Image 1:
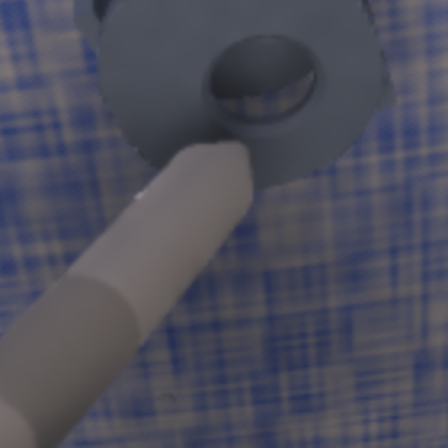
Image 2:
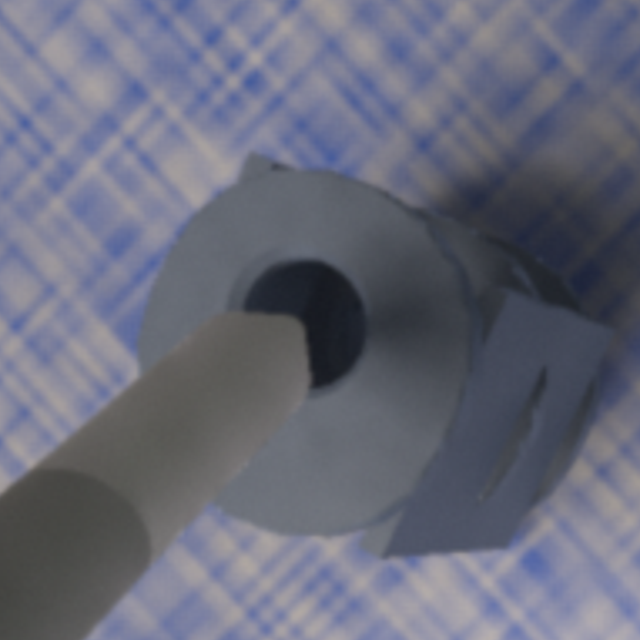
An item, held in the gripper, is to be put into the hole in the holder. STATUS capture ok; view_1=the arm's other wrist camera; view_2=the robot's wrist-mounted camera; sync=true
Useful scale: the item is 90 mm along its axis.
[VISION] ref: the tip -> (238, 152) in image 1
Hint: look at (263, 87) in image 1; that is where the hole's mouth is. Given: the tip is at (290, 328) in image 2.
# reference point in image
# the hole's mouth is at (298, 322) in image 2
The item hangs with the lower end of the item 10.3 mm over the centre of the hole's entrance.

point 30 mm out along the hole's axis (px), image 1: (286, 236)
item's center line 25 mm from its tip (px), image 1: (163, 239)
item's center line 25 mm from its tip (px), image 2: (185, 429)
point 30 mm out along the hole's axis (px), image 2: (125, 285)
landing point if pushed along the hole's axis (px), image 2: (339, 339)
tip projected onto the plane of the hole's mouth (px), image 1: (232, 105)
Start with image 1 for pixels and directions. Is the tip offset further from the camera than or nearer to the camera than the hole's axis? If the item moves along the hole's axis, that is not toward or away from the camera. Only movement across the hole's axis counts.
further
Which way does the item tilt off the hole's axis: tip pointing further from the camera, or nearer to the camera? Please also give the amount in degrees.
16° further
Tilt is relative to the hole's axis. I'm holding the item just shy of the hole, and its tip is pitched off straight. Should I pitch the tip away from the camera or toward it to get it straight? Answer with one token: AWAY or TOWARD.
TOWARD
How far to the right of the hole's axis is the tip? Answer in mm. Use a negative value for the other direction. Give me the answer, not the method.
-4.5
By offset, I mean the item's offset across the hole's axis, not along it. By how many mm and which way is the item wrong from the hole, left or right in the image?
4.5 mm left
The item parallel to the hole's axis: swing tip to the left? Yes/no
yes
